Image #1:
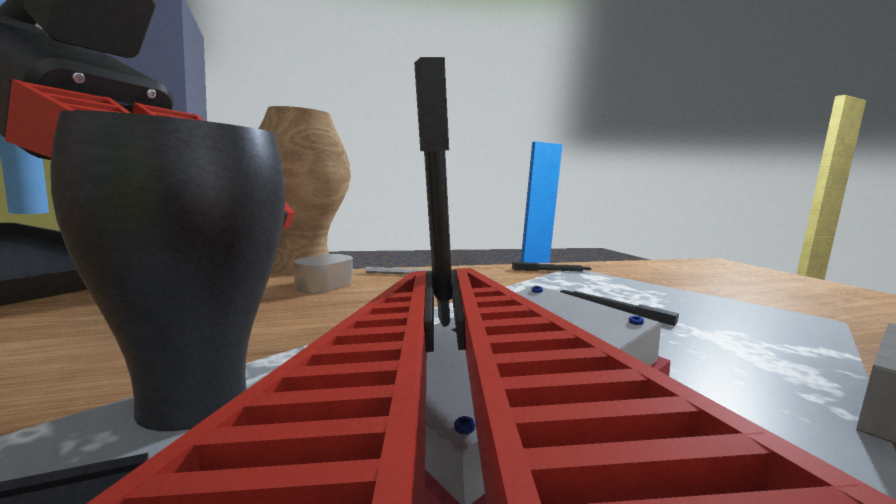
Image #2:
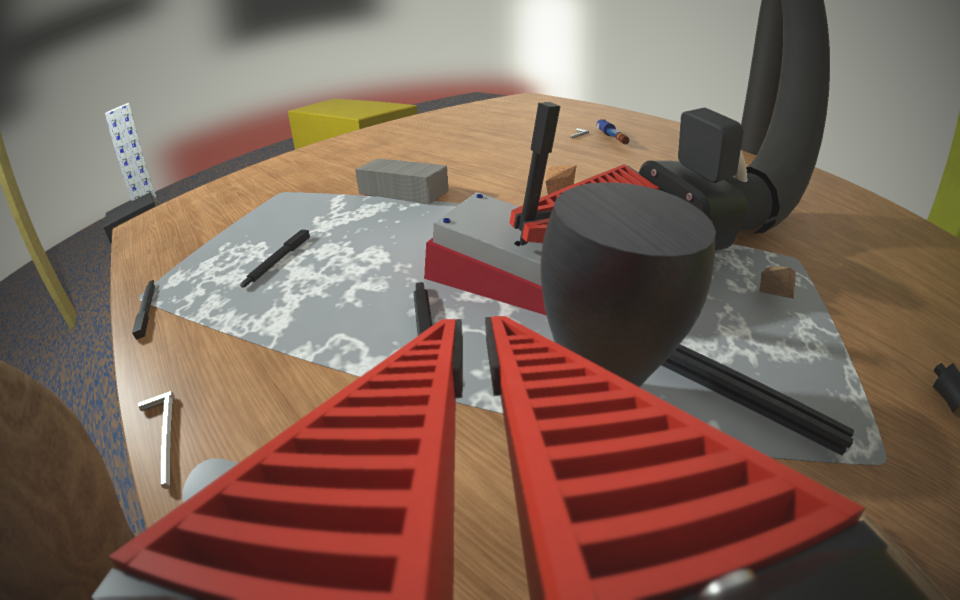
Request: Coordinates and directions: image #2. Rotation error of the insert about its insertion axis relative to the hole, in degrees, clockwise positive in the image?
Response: +23

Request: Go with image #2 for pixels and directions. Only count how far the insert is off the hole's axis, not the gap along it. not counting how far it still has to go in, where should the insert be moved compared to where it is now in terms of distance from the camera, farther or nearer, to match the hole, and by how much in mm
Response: farther, 4.0 mm

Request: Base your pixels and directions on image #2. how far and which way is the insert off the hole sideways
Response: 2.9 mm right

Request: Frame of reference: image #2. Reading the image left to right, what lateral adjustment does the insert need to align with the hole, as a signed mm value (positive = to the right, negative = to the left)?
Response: -2.9 mm

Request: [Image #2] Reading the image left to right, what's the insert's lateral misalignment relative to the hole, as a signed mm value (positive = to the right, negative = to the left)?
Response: +2.9 mm
